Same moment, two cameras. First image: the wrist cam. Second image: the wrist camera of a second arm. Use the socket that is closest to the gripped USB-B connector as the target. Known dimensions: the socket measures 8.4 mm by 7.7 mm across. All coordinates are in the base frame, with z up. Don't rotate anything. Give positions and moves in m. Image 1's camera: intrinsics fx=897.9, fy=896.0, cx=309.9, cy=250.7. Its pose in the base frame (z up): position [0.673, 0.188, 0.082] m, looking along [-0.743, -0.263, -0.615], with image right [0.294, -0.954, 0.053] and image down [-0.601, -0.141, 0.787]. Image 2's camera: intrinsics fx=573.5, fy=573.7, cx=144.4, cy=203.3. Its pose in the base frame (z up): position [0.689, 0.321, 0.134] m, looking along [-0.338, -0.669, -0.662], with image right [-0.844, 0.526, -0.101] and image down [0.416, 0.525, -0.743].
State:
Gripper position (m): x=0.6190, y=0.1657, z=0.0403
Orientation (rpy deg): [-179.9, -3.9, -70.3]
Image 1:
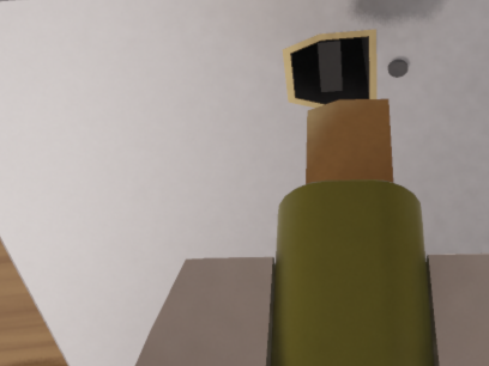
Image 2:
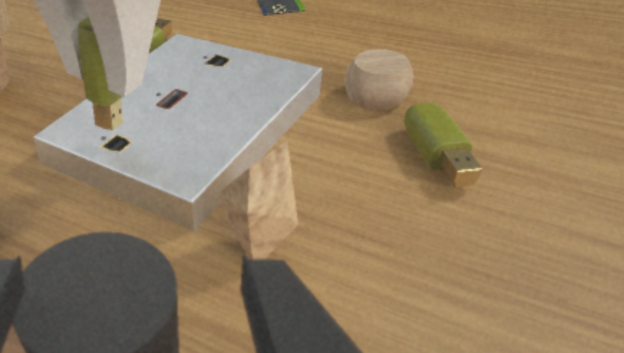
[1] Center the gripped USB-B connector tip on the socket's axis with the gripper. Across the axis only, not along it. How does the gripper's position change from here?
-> x=-0.0011, y=0.0007, z=0.0000
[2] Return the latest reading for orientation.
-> [-179.9, -3.9, -70.3]
